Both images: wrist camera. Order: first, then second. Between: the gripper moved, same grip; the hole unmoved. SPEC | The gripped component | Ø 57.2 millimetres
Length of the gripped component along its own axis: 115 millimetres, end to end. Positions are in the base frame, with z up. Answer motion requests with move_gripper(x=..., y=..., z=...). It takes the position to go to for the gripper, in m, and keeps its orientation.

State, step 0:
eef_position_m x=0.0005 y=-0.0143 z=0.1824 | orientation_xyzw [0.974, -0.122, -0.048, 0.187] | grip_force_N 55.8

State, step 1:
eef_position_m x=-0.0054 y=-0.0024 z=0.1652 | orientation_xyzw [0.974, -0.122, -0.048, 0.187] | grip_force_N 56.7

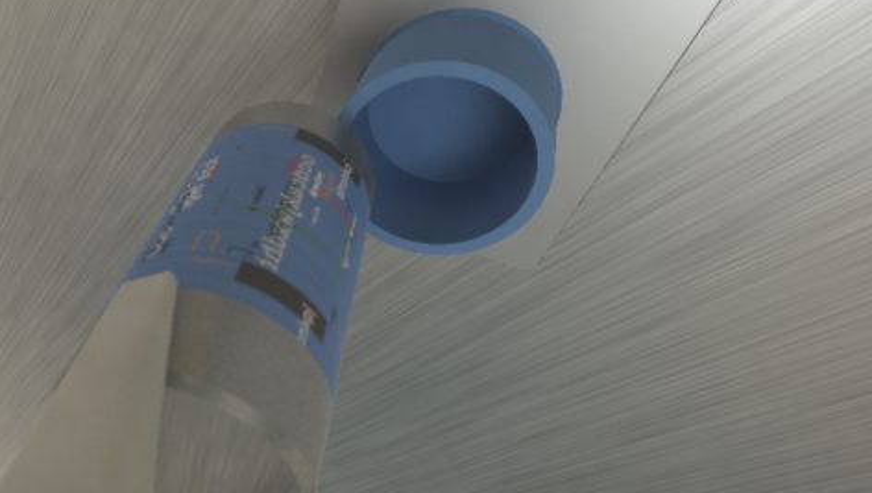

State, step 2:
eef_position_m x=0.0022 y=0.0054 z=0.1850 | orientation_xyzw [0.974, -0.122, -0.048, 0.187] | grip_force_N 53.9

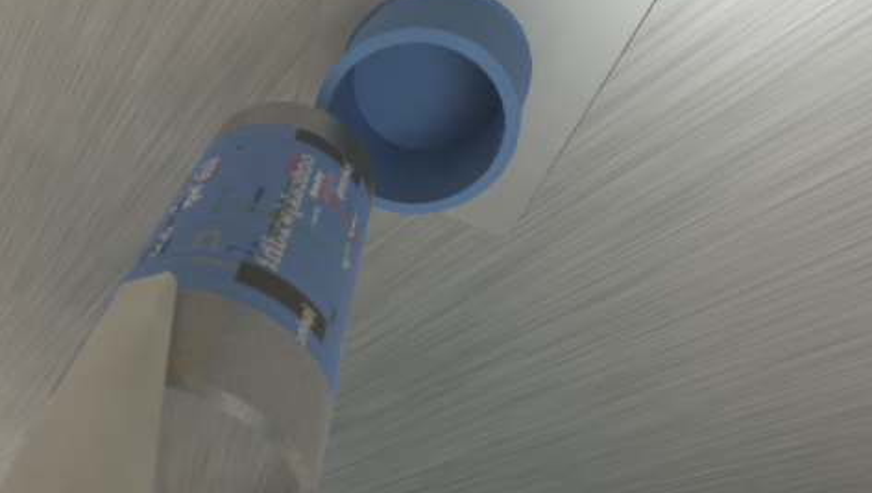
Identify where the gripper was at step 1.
x=-0.0054 y=-0.0024 z=0.1652

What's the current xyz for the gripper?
x=0.0022 y=0.0054 z=0.1850
